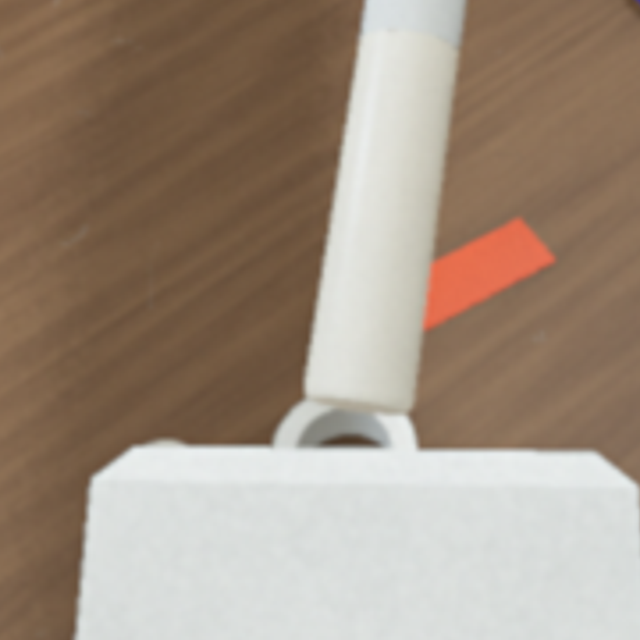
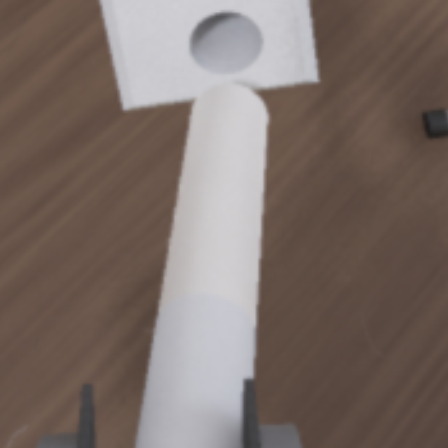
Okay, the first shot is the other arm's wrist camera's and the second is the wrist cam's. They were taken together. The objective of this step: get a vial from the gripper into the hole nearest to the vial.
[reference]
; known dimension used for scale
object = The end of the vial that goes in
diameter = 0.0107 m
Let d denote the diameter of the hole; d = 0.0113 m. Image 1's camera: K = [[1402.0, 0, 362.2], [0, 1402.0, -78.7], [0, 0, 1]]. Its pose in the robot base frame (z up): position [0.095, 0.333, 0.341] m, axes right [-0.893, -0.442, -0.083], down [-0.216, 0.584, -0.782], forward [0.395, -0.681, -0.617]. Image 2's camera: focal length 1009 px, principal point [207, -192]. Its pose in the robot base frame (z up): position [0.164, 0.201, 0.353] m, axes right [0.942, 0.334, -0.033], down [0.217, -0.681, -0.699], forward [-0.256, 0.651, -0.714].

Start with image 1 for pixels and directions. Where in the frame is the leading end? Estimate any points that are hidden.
[357, 406]
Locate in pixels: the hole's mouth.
[347, 519]
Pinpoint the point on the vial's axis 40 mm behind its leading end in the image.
[412, 29]
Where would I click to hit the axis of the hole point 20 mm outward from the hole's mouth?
[351, 299]
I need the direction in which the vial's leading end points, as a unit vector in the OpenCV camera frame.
[-0.15, 0.89, -0.43]
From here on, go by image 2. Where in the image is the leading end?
[229, 111]
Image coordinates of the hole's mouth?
[226, 43]
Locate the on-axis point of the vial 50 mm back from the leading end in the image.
[193, 436]
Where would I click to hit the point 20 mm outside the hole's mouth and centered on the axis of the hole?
[235, 130]
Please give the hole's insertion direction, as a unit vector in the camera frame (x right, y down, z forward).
[-0.05, -0.36, 0.93]
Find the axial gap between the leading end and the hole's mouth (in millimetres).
10.6 mm
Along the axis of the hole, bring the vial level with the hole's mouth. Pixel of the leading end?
[225, 67]
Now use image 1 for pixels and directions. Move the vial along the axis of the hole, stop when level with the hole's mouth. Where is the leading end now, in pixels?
[355, 523]
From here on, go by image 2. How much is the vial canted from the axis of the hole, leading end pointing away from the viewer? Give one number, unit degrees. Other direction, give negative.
1
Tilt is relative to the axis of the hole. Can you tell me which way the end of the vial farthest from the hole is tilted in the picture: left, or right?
Left
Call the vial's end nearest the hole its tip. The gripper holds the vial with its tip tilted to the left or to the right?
The tip is tilted to the right.
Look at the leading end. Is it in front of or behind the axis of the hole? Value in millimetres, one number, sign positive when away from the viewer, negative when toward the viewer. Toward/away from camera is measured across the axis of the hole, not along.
4.2
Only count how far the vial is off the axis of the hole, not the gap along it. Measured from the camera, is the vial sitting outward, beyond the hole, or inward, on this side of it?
Outward
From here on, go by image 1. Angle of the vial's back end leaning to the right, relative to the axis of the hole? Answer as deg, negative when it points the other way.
8
